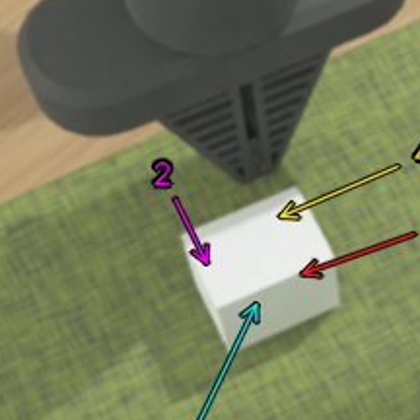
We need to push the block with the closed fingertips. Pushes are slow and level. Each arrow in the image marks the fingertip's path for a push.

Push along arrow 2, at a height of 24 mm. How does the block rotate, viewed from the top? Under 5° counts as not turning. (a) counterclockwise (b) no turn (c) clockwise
a
